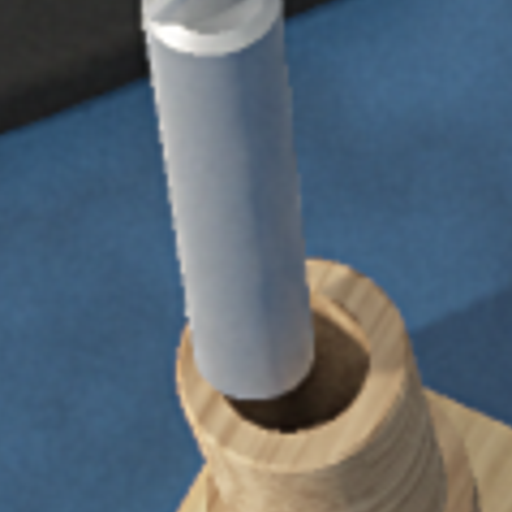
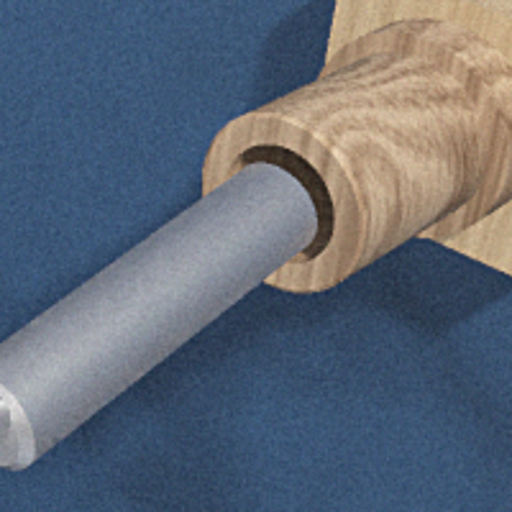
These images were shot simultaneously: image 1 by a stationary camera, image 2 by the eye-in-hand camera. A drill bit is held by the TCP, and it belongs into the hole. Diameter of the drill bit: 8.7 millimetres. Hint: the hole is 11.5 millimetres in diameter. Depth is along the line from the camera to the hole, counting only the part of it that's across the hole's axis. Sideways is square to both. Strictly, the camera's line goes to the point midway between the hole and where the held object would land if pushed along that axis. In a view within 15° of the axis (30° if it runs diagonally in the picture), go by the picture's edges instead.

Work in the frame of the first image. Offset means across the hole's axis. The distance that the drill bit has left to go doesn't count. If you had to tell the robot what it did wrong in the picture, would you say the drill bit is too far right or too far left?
I'd say it's too far left.

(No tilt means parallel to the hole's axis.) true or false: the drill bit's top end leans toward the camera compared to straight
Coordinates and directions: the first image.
false

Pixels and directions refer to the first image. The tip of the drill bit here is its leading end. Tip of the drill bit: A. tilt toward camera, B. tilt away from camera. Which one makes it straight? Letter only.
B

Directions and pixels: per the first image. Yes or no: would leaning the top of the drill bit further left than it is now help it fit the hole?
yes

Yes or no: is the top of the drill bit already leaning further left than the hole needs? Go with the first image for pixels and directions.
no

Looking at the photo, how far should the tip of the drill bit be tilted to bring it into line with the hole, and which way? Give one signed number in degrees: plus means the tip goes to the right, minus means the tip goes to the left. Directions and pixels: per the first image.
7.7°
